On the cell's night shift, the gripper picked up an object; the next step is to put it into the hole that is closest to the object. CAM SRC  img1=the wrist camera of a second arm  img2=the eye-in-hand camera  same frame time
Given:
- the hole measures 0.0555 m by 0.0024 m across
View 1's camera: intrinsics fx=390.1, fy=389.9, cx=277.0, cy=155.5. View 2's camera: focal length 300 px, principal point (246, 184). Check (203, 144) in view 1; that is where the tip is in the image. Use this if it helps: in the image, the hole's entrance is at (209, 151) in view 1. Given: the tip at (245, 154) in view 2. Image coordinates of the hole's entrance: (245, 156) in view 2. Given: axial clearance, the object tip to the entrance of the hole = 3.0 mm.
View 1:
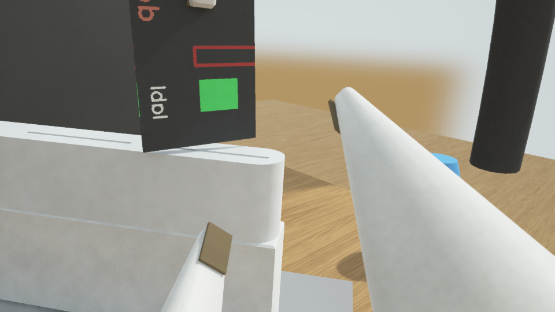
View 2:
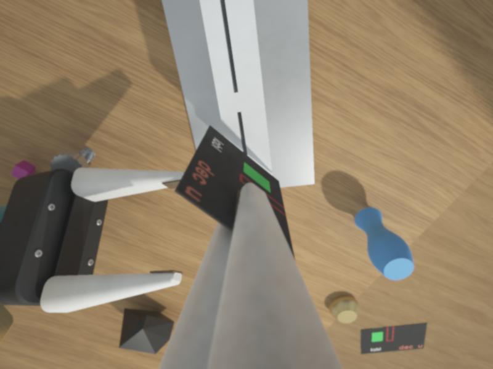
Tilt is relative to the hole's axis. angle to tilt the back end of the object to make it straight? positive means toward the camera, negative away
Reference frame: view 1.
+1.6°

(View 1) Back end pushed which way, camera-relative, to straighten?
Toward the camera.

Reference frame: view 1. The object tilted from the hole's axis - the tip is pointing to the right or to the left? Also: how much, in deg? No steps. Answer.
right, 2.9°

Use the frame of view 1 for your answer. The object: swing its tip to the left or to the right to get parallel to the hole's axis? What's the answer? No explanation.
left

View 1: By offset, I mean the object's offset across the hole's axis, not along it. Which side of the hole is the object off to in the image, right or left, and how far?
Left, 2 mm

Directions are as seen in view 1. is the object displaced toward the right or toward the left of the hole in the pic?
toward the left

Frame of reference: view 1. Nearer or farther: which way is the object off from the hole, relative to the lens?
Farther

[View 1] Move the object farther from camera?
No

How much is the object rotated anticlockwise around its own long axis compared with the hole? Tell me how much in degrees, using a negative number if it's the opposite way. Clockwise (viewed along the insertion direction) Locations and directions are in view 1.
+41.9
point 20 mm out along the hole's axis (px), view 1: (209, 108)
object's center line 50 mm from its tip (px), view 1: (198, 29)
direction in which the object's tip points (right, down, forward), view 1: [0.00, 0.96, 0.27]
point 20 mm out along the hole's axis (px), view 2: (245, 170)
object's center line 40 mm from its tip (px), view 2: (243, 181)
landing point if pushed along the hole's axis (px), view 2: (245, 152)
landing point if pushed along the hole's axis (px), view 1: (203, 150)
